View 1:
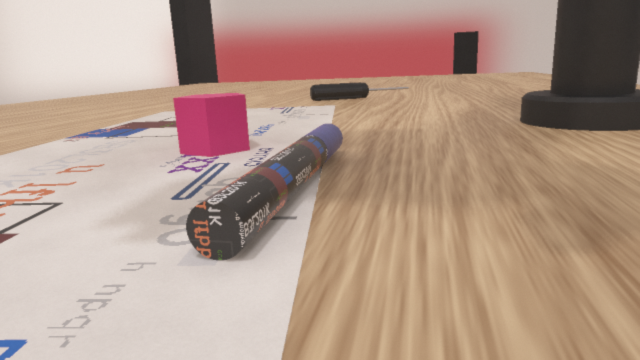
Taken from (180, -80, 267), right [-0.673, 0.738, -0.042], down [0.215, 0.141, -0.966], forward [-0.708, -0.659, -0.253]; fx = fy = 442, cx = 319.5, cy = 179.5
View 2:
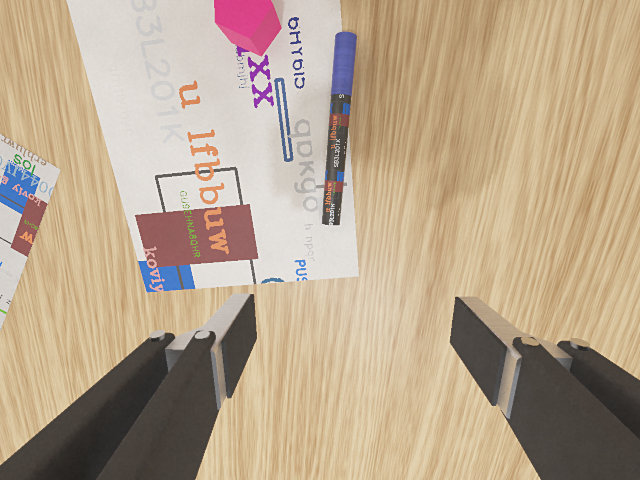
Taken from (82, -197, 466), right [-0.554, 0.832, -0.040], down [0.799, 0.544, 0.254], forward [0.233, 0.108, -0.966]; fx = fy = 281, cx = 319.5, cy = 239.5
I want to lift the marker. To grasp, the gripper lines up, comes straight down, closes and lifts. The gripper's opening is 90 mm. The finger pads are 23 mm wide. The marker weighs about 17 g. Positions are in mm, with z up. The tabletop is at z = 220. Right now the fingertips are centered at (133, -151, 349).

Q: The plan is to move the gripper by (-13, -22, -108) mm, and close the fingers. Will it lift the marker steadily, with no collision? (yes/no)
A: no

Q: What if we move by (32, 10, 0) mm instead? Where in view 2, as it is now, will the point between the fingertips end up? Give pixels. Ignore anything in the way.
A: (332, 377)

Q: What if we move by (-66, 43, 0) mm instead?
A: (526, 255)
